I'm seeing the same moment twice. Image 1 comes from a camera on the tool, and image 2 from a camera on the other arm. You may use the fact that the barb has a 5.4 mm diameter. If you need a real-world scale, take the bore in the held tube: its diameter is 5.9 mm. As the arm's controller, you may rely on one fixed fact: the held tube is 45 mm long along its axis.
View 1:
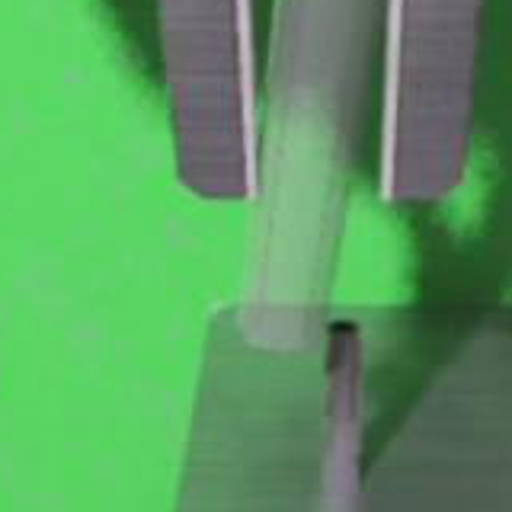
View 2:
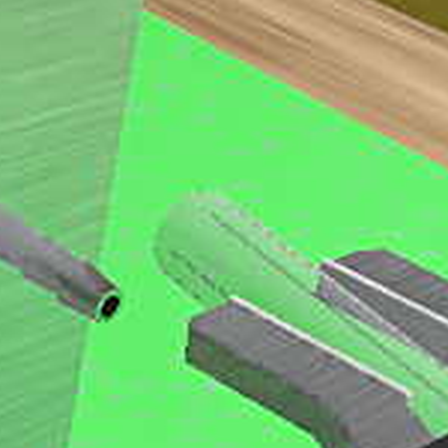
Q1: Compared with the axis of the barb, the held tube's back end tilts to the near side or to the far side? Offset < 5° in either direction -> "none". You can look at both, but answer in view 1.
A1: none
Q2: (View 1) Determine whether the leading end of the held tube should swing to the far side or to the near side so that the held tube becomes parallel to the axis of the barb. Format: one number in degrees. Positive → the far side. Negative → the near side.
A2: -1
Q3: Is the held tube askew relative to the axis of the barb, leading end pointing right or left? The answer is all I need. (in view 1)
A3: left
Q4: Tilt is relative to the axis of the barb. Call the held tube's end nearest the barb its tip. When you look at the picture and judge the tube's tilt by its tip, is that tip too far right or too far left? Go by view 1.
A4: The tip is too far left.
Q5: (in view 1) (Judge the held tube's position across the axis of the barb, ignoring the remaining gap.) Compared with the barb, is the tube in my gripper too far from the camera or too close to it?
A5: It's too close to the camera.
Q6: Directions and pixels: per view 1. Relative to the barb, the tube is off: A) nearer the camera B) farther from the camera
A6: A
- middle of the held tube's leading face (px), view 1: (280, 333)
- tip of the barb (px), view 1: (342, 326)
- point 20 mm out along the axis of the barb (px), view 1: (345, 148)
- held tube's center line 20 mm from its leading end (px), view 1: (308, 146)
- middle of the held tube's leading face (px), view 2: (191, 232)
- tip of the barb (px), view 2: (109, 306)
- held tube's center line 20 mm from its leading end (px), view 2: (307, 325)
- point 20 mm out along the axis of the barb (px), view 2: (245, 398)
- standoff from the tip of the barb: 2.9 mm
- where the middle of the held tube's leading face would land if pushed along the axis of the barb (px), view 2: (172, 220)
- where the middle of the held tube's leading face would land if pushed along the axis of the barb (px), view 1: (281, 356)
